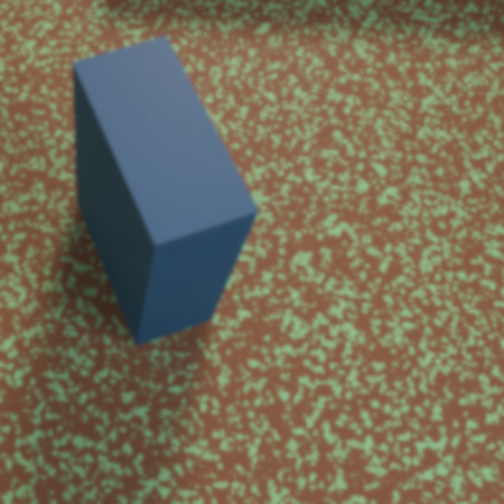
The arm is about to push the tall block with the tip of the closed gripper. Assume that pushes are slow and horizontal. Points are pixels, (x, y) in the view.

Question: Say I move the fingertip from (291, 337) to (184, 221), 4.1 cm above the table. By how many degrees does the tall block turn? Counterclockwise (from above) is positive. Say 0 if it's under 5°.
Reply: 0
